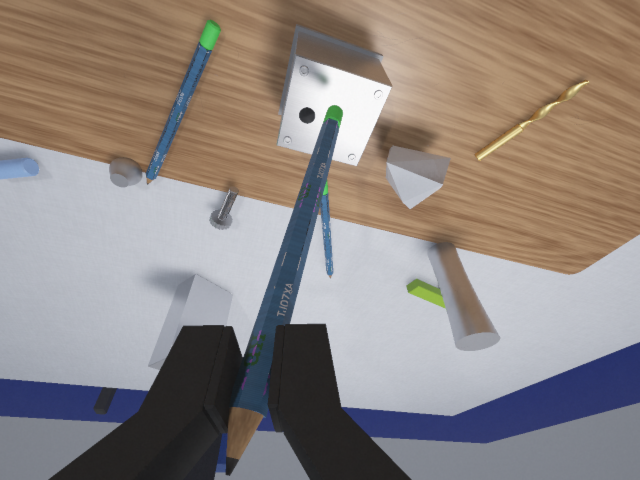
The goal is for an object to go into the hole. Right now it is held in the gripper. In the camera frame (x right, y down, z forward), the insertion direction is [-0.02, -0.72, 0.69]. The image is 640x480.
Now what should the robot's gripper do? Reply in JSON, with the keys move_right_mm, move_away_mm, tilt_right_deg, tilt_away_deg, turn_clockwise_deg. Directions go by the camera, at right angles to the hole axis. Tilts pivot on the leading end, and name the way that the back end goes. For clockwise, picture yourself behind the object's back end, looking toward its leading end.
{"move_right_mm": -14.0, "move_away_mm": 8.9, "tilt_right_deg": 11, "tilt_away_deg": -2, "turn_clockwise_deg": 0}
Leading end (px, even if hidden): [335, 112]
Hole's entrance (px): [307, 115]
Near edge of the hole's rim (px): [306, 107]
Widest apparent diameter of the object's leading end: 13 px
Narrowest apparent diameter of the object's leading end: 12 px
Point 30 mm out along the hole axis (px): [306, 143]
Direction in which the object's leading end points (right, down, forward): [0.17, -0.74, 0.65]
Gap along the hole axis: 18.3 mm
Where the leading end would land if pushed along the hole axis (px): [333, 96]
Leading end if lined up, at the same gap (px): [306, 131]
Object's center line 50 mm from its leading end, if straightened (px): [342, 173]
